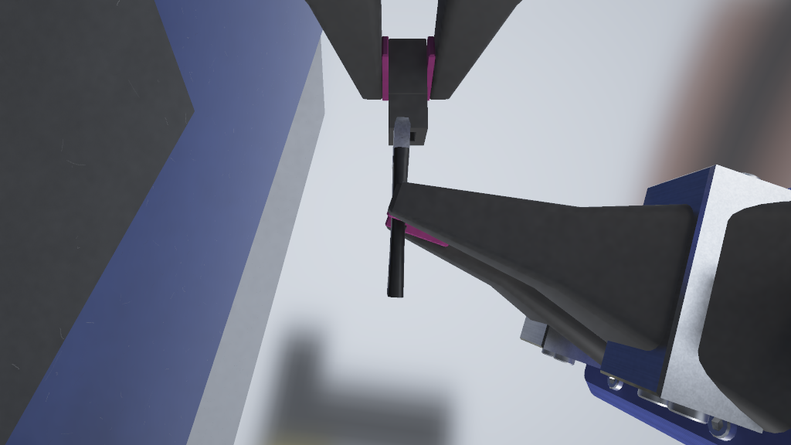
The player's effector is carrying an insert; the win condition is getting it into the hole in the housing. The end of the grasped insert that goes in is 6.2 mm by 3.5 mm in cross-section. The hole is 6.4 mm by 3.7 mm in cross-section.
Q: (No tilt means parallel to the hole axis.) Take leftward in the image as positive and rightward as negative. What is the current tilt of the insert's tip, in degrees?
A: -3°

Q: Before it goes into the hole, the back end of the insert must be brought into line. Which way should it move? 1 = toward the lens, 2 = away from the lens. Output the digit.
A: 1

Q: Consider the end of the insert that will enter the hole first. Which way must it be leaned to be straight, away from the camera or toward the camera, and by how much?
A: Away from the camera, 5°

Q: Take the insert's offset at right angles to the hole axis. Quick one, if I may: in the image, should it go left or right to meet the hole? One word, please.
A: right

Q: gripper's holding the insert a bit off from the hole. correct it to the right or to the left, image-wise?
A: to the right

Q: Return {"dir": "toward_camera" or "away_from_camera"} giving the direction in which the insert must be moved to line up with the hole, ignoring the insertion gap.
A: {"dir": "away_from_camera"}

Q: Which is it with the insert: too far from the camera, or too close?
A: Too close to the camera, 11.3 mm.

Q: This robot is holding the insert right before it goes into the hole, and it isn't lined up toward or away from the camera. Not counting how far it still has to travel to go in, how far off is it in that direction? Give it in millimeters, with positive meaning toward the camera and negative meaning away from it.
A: +11.3 mm
